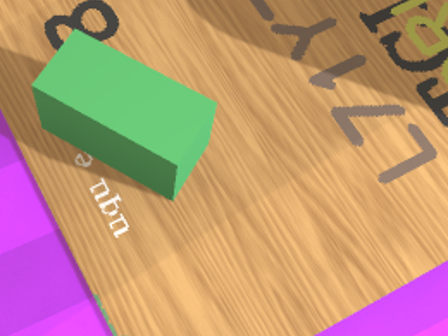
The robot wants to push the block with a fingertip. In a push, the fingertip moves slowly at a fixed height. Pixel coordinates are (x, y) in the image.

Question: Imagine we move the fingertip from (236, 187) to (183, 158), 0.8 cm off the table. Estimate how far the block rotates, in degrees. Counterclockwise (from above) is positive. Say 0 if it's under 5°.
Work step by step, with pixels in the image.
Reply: In the image, it goes mostly left.
The center of mass is at (124, 116). Projected to the push's height, it's at (124, 126).
The push's line passes through the center of mass.
Pushing left, through the center of mass, slides it with almost no turn.
Answer: 0
